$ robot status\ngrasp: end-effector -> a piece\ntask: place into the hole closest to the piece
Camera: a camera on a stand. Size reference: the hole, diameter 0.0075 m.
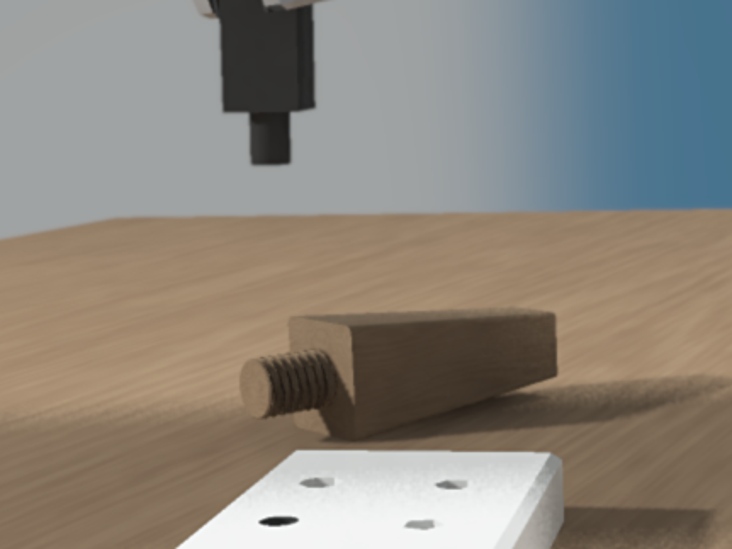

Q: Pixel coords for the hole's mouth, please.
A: [278, 521]

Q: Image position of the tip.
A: [270, 164]

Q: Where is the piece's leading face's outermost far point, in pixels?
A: [270, 162]

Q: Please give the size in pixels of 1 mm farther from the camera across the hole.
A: 1.5

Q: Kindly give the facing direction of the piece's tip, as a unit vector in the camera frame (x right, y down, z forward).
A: [0.03, 0.98, 0.20]

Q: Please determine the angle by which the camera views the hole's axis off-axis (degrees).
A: 75°

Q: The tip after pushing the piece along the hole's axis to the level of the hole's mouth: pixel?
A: [291, 515]

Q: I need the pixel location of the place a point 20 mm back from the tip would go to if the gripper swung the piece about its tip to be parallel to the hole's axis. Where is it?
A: [264, 47]

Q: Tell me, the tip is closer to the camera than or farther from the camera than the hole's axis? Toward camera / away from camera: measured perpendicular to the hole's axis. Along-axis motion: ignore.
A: farther

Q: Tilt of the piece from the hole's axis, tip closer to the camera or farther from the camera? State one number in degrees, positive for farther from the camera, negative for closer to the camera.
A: 1
